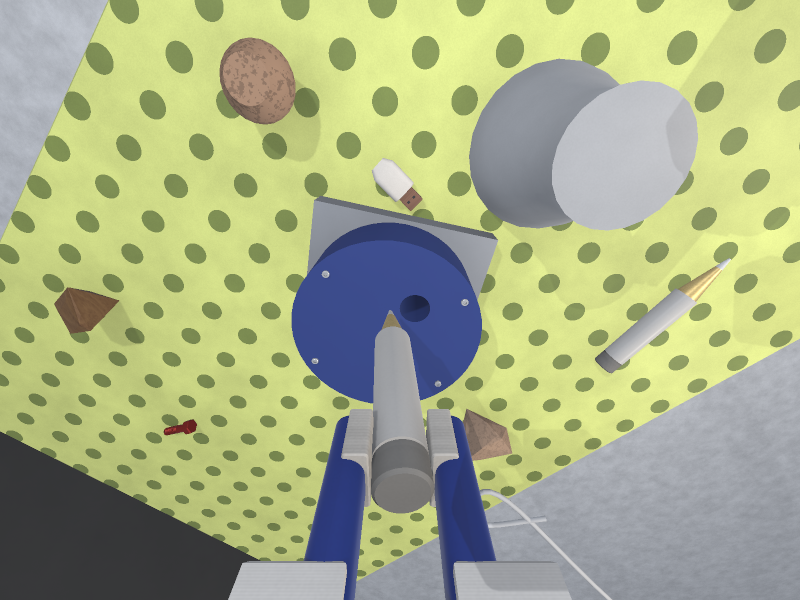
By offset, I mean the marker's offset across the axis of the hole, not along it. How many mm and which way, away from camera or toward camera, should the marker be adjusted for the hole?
4.1 mm away from the camera.

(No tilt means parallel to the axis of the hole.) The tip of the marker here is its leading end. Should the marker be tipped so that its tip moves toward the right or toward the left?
Its tip should move toward the right.

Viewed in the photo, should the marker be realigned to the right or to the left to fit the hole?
Right

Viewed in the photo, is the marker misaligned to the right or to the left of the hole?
Left

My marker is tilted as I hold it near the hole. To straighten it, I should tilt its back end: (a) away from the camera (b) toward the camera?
a
